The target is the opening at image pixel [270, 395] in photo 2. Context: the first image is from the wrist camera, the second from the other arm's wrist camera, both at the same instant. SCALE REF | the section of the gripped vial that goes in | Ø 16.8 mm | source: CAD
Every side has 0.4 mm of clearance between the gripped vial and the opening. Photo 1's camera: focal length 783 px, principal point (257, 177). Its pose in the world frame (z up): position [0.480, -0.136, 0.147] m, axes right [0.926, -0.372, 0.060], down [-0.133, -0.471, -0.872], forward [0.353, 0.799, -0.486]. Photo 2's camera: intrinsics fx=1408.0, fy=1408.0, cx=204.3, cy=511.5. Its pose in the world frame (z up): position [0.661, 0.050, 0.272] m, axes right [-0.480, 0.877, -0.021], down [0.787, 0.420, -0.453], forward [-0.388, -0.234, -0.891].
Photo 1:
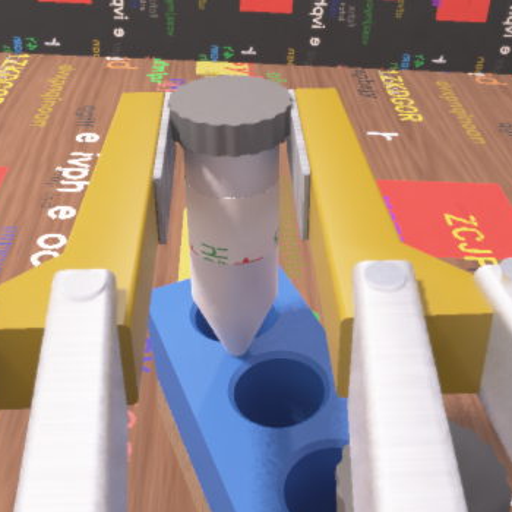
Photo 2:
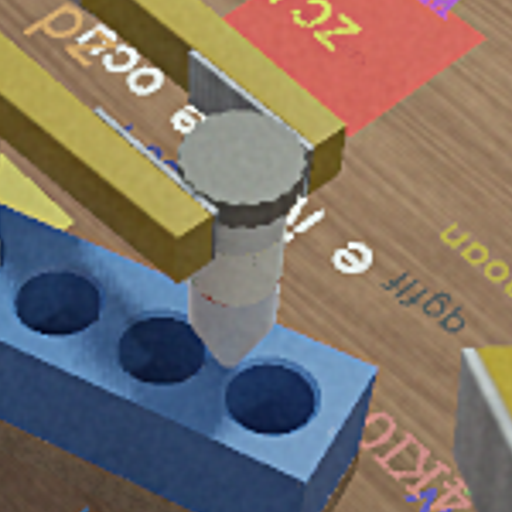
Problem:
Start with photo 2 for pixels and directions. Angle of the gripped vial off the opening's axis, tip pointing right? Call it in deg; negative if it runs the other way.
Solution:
1

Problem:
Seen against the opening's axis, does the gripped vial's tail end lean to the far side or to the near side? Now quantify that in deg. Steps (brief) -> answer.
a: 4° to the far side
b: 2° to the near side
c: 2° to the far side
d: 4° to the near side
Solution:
Tip at (228, 358)
50 mm back along its center line: (240, 180)
If it were straight, that would be at (246, 166)
The difference has a component of 14.6 px to the near side
At about 4.17 px/mm, that's 14.6 / 4.17 = 3.5 mm
Its tail end leans asin(3.5 / 50) = 4° that way, so its tip points to the far side
Answer: d

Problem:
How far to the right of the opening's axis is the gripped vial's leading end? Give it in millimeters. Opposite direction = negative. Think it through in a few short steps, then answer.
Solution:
Tip at (228, 358), opening at (270, 395)
Gap along the axis ≈ 0.3 mm
Pushed straight in, it lands at (228, 359)
Its miss has a component of 45.7 px left
Scale that way ≈ 5.11 px/mm
Offset = 45.7 / 5.11 = 8.9 mm
Answer: -8.9

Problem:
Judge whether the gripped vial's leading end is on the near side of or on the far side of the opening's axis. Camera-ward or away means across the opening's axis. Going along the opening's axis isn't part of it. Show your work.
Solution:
Photo 2: tip at (228, 358), opening at (270, 395)
Photo 1: tip at (236, 348), opening at (234, 310)
Let g be the gap along the axis, d the offset away from photo 2's camera, and s the offset to the right in photo 2
s ≈ -8.9 mm
In photo 2 it looks 6.1 mm out along the axis: 0.63 g + 0.78 d + 0.02 s = 6.1
In photo 1 it looks -7.6 mm out along the axis: 0.75 g - 0.42 d + 0.51 s = -7.6
Solving: g = 0.3 mm, d = 7.8 mm
Answer: far side
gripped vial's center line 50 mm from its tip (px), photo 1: (230, 128)
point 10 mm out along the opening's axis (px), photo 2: (275, 362)
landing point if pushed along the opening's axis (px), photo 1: (236, 349)

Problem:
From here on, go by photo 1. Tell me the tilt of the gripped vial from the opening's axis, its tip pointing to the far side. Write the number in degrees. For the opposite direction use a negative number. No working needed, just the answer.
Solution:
-2

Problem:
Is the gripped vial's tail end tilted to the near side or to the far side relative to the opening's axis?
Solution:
far side
